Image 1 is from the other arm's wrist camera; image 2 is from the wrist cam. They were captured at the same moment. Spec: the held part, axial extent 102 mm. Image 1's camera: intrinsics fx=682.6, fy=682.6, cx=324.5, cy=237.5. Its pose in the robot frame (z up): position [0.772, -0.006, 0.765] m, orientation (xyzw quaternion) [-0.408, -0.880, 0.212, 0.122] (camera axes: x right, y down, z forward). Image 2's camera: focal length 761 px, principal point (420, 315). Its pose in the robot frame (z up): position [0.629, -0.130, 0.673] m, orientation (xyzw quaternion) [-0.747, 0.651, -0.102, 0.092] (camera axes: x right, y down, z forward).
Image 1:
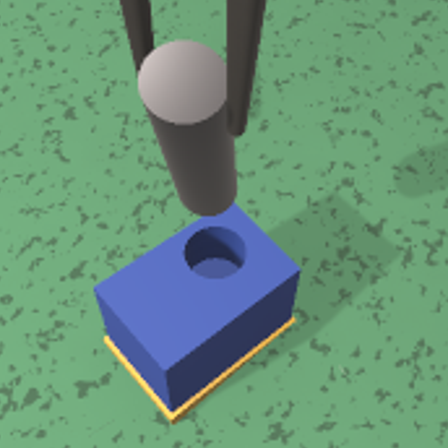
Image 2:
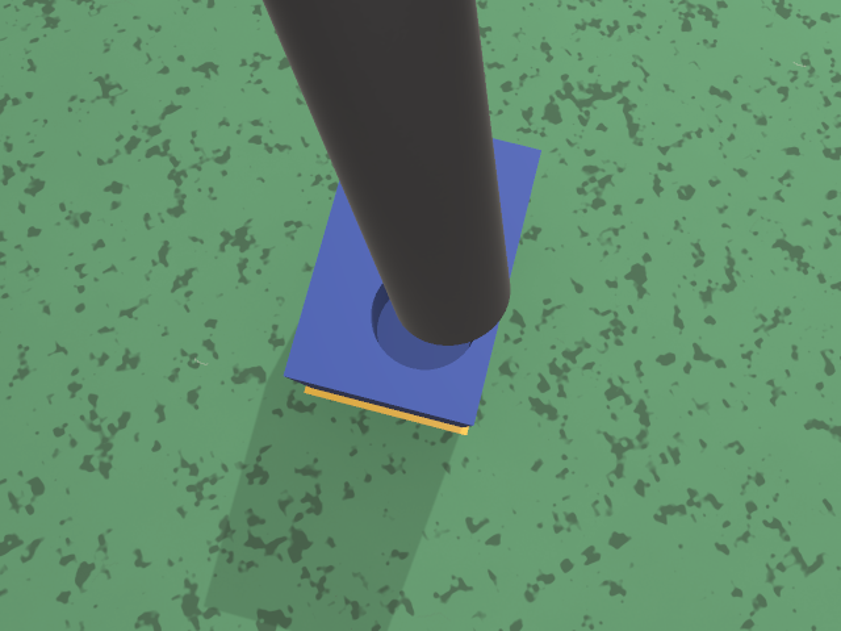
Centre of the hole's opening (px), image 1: (215, 252)
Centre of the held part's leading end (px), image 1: (207, 187)
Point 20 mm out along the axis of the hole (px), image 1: (215, 228)
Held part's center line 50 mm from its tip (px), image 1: (198, 146)
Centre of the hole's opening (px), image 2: (425, 315)
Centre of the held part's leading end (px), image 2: (451, 291)
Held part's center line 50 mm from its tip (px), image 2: (409, 138)
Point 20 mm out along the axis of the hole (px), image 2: (425, 303)
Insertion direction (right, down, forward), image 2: [0.00, 0.15, 0.99]
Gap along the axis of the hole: 44.5 mm
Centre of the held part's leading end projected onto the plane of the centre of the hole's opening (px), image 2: (444, 322)
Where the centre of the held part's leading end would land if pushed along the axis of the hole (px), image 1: (208, 244)

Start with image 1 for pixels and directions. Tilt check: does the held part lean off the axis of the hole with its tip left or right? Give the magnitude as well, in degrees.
Right, 3°

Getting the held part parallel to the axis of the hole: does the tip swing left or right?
Left

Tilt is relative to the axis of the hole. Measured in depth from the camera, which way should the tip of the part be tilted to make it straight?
Toward the camera

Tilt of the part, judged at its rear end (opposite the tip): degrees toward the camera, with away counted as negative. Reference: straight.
20°

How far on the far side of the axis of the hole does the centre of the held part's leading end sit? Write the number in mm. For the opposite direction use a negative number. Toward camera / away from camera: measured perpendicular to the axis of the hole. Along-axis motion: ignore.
4.5

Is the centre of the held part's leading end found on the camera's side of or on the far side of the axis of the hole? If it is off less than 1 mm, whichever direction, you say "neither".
Far side

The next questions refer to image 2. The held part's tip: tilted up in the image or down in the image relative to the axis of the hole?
Down
